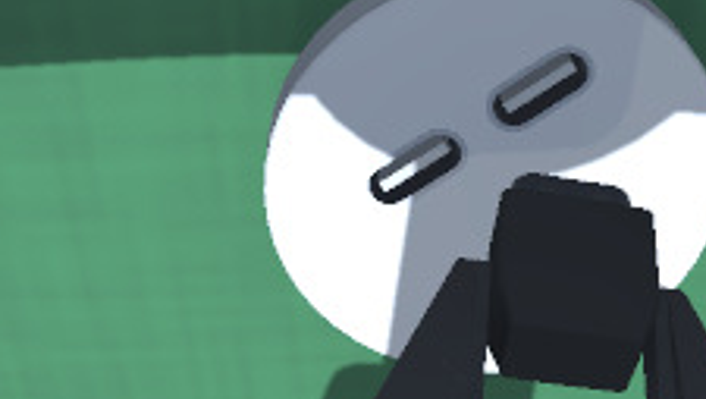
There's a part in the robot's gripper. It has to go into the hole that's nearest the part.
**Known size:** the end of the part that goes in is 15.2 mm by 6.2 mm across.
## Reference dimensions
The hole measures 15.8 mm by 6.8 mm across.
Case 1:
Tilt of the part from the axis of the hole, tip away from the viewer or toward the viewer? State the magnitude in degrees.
toward, 5 degrees
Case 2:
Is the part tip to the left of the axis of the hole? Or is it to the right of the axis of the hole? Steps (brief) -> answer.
Tip at [570, 196], hole at [540, 89]
Gap along the axis ≈ 30.7 mm
Pushed straight in, it lands at [531, 87]
Its miss has a component of 7.7 px to the left
Scale that way ≈ 6.71 px/mm
Offset = 7.7 / 6.71 = 1.1 mm
Answer: left
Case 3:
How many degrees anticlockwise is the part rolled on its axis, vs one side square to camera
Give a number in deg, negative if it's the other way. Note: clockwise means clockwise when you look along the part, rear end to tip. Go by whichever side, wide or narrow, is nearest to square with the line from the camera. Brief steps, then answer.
Across its tip, its midline runs from [510, 187] to [628, 205]
Square to the camera, that would run from [510, 196] to [630, 196]
So it's rolled about 12° clockwise
Answer: -12
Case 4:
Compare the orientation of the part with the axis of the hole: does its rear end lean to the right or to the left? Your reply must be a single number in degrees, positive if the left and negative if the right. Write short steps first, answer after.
Tip at [570, 196]
20 mm back along its center line: [570, 311]
If it were straight, that would be at [603, 290]
The difference has a component of 38.5 px to the left
At about 8.96 px/mm, that's 38.5 / 8.96 = 4.3 mm
Its rear end leans asin(4.3 / 20) = 12° that way, so its tip points to the right
Answer: 12
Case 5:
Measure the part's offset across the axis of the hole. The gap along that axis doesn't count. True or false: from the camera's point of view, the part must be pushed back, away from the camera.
True
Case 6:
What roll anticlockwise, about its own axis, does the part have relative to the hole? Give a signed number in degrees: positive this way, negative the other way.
-42
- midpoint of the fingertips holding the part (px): [567, 287]
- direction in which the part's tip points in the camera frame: [0.00, -0.50, 0.86]
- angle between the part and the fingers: 0 degrees
